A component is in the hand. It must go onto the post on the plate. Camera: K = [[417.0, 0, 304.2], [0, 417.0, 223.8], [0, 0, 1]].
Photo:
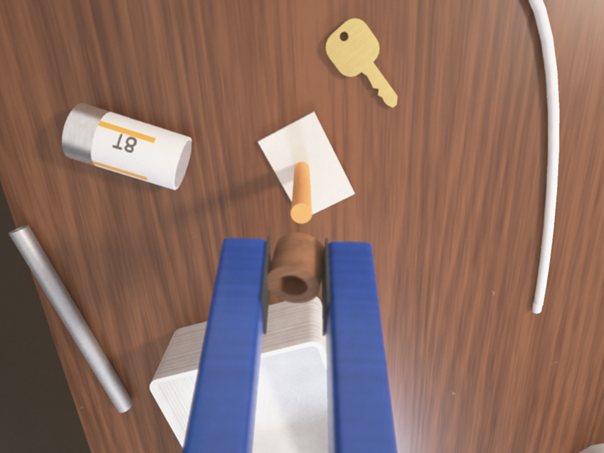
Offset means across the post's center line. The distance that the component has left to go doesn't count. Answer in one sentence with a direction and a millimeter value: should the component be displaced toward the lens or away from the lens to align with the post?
It should be displaced 2.7 mm toward the lens.

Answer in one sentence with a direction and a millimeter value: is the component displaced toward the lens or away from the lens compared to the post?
It is displaced 2.7 mm away from the lens.

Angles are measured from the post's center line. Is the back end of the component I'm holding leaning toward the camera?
No.

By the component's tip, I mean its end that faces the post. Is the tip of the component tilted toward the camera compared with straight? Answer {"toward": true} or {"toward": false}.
{"toward": true}

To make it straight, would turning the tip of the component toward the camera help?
No

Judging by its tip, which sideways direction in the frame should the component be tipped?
Left
